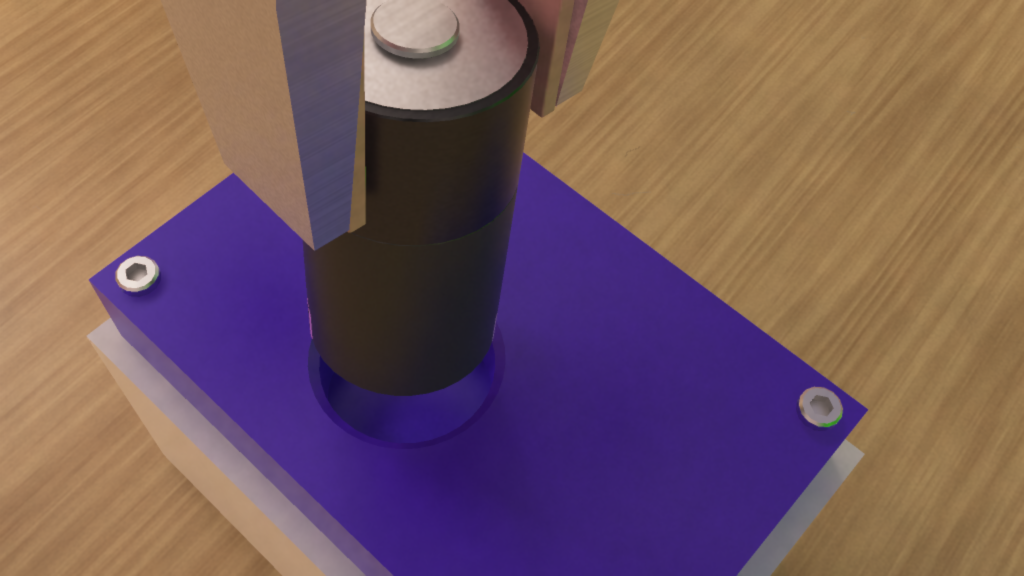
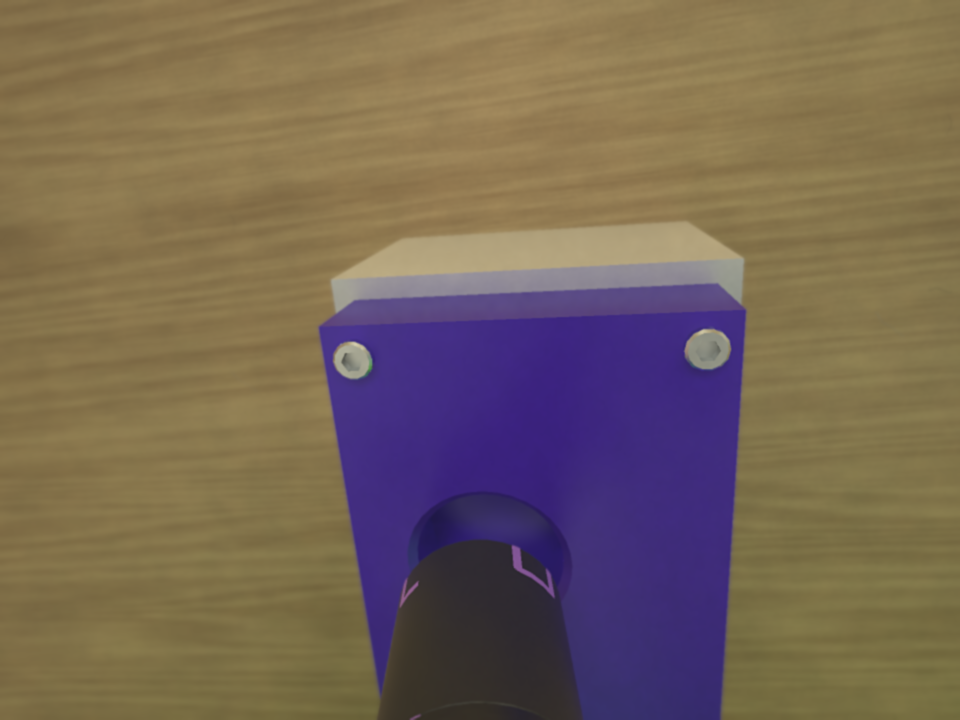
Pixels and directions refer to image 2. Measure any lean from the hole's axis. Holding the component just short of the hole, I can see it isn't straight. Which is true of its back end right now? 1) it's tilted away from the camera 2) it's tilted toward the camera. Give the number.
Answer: 2
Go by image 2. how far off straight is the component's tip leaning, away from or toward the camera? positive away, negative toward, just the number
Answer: +4°
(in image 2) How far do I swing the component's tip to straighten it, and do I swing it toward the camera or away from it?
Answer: 4°, toward the camera
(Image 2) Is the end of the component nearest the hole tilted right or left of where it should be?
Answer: left
